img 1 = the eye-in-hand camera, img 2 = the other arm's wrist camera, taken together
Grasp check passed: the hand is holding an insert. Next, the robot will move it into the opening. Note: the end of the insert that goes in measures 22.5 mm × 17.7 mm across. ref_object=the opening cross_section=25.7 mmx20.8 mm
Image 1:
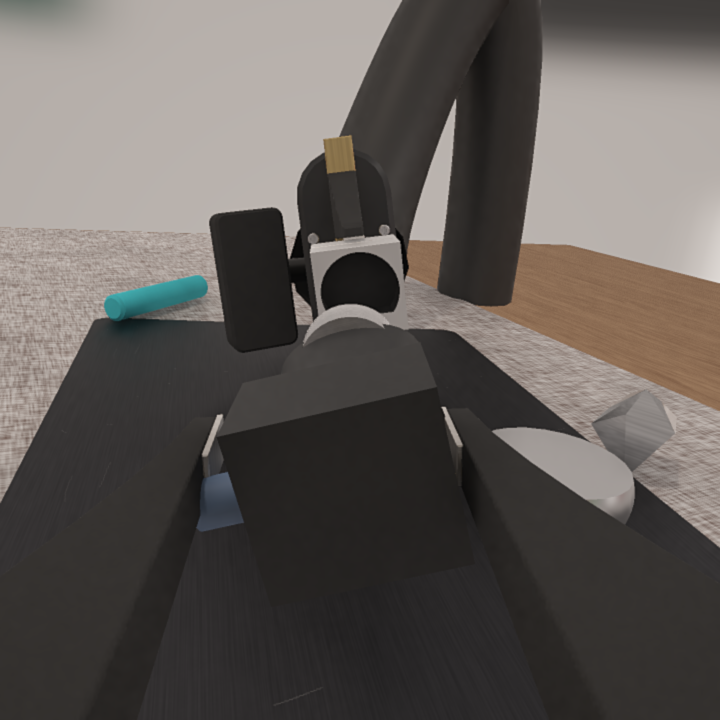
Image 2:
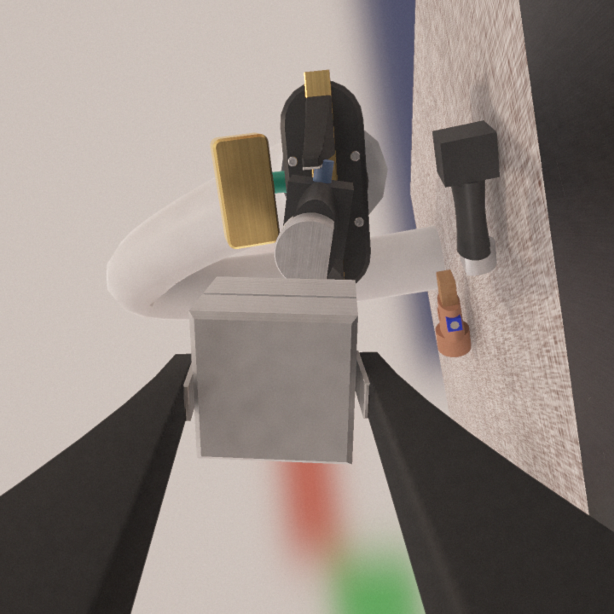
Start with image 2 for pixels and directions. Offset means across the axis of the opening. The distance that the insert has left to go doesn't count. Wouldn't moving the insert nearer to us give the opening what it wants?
No
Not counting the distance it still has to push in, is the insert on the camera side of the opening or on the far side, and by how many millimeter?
On the camera side, 5.8 mm.
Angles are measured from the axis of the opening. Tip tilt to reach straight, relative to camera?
2° toward the camera.
